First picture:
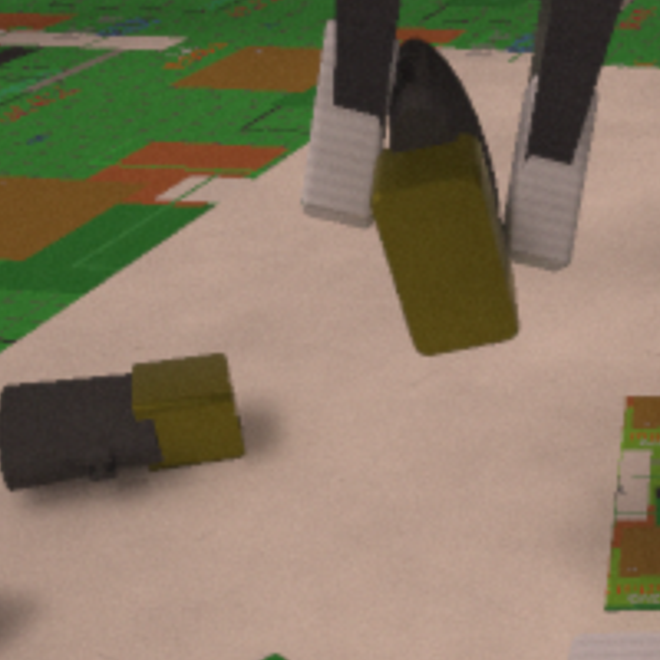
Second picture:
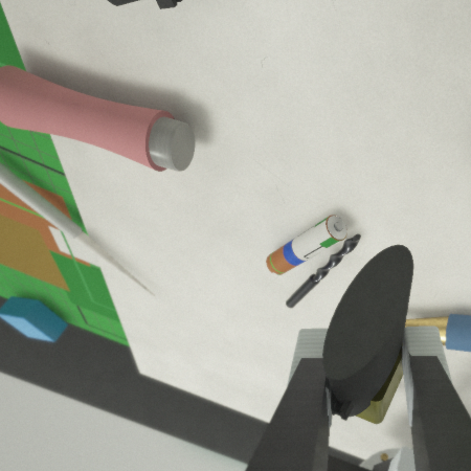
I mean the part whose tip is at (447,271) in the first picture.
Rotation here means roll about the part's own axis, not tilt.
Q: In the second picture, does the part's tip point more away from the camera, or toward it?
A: away
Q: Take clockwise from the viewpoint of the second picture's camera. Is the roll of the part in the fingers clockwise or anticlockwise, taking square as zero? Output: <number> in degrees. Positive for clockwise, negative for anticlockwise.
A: +25
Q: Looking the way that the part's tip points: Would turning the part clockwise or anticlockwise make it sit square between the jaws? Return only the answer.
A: anticlockwise
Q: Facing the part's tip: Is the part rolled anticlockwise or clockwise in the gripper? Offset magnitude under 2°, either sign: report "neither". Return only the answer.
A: anticlockwise
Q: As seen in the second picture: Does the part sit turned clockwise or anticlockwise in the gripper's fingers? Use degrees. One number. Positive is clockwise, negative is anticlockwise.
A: +25
